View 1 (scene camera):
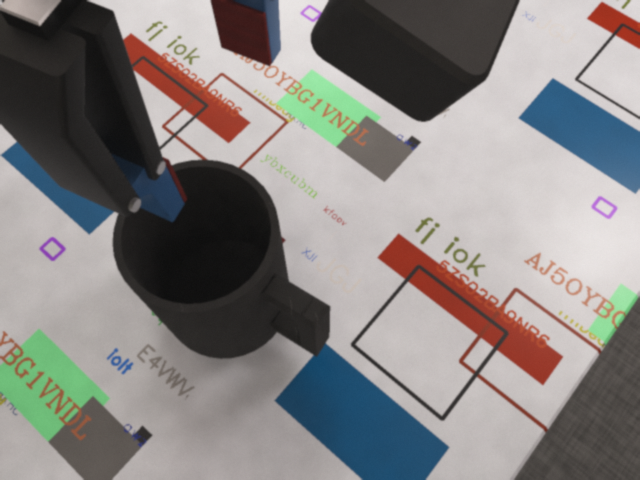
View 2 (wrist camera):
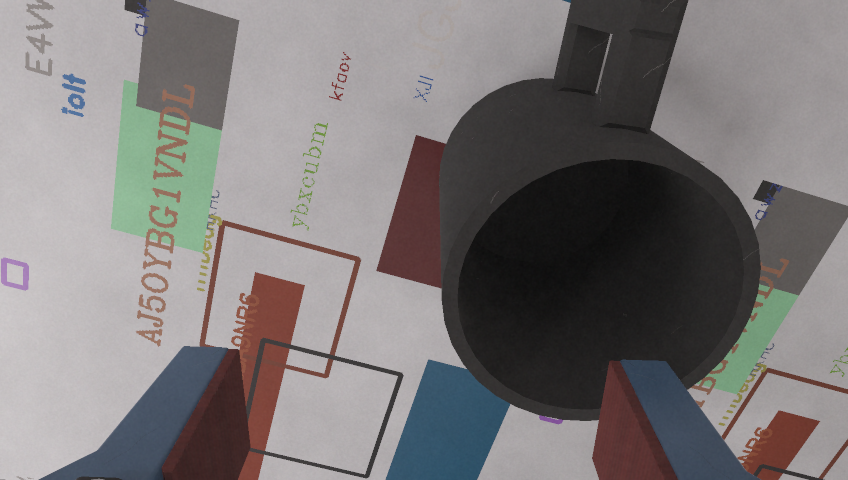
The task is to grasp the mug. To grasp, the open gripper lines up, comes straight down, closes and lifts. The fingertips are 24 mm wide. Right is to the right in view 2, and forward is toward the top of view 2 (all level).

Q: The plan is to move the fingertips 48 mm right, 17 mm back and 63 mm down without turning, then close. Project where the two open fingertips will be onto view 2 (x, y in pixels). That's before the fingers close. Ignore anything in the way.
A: (472, 311) and (700, 318)

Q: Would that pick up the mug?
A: No
